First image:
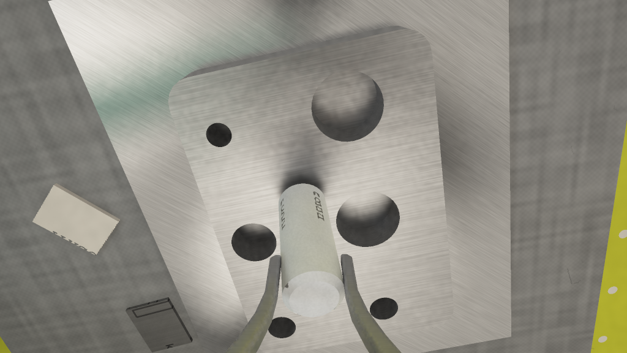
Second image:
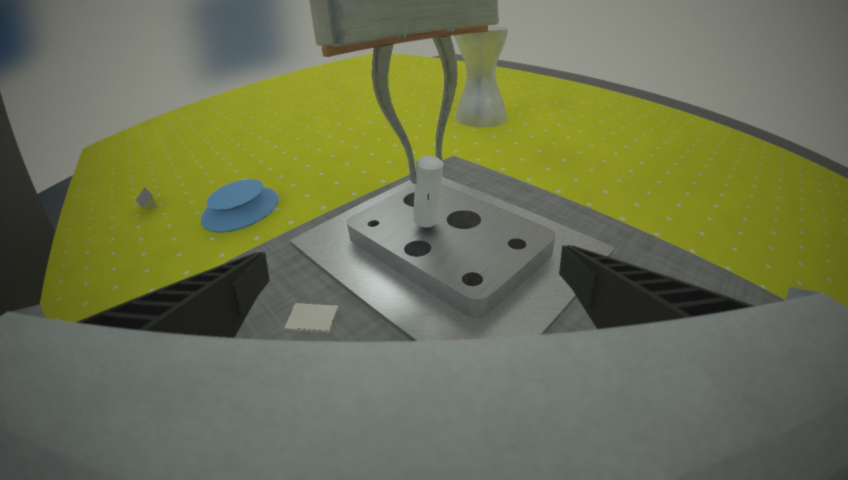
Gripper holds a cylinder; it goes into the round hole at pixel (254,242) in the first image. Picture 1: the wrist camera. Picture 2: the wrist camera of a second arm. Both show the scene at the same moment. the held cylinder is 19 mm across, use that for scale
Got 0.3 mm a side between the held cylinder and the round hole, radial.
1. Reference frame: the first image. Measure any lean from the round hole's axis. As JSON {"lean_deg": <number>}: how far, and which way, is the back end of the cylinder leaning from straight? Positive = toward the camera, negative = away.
{"lean_deg": -5.8}
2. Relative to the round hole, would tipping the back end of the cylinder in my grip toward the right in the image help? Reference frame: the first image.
No
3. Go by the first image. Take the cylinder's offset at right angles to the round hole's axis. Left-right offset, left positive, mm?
-18 mm
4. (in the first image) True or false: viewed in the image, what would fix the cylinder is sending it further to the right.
False
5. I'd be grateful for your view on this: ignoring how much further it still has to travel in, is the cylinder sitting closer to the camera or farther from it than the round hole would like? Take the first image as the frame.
closer
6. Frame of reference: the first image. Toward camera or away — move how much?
24 mm away from the camera.
